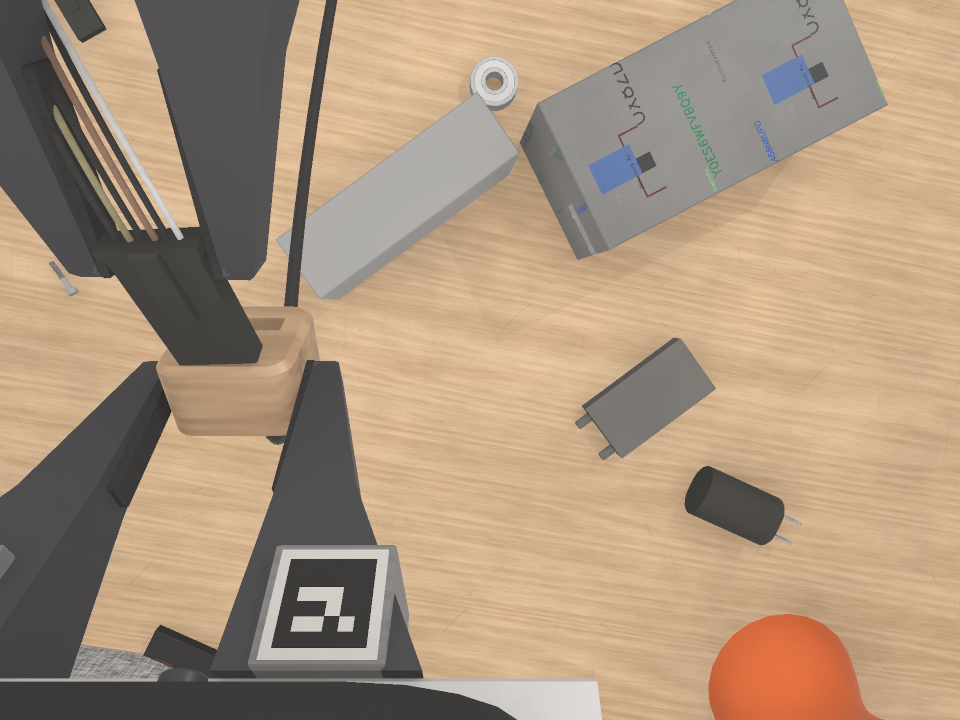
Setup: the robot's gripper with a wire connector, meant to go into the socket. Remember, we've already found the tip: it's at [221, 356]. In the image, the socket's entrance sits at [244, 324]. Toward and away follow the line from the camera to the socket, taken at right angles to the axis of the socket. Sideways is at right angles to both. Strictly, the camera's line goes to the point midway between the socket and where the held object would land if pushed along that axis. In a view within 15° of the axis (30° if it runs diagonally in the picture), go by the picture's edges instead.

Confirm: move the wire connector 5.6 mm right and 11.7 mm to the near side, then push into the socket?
No. That move goes the wrong way. Swing the wire connector's back end 11° right and 12° to the far side, pivoting on its tip. Twist it 2° counterclockwise, as seen from its back end. Shift the wire connector 5.6 mm right and 11.7 mm to the far side. Then guide it straight in.
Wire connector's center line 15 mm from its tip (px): [186, 298]
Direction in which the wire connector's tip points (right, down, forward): [0.08, 0.63, 0.77]
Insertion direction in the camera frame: [0.00, 0.81, 0.58]
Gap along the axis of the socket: 1.2 mm
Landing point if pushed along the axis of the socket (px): [223, 361]
